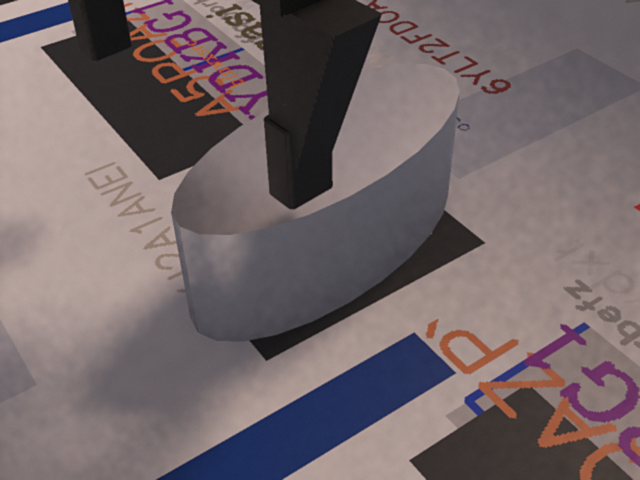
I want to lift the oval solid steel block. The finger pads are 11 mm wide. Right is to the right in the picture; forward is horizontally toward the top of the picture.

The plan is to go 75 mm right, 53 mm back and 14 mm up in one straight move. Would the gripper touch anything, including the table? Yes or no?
No
